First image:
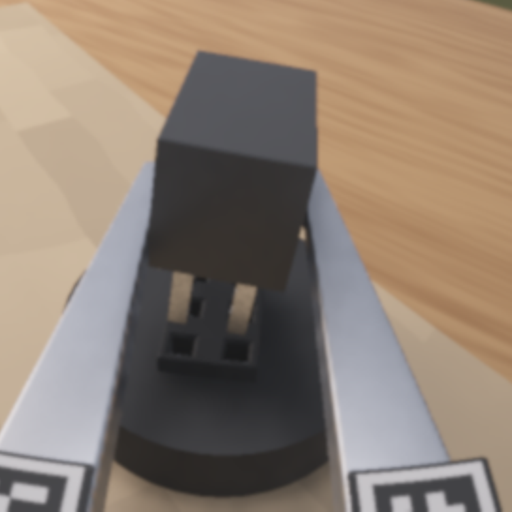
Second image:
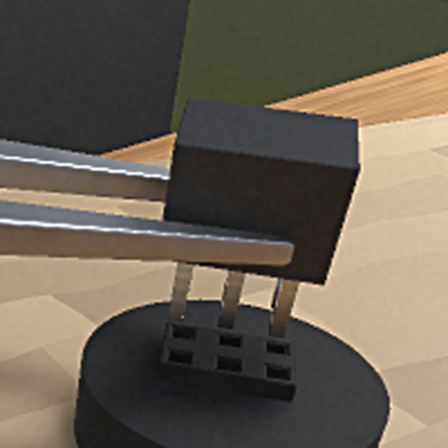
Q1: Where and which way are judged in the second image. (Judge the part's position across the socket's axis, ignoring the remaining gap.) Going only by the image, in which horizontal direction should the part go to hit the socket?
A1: Rightward
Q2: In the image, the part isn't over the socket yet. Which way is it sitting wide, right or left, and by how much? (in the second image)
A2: Left, 2.5 mm
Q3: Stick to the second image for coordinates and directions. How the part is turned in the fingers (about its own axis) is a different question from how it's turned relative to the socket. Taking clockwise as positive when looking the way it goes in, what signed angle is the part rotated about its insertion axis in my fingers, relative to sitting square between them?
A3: 6°
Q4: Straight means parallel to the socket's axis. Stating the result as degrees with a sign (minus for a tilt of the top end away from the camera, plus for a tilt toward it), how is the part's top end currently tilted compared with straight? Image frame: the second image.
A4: +5°
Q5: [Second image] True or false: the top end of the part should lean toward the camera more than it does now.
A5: False
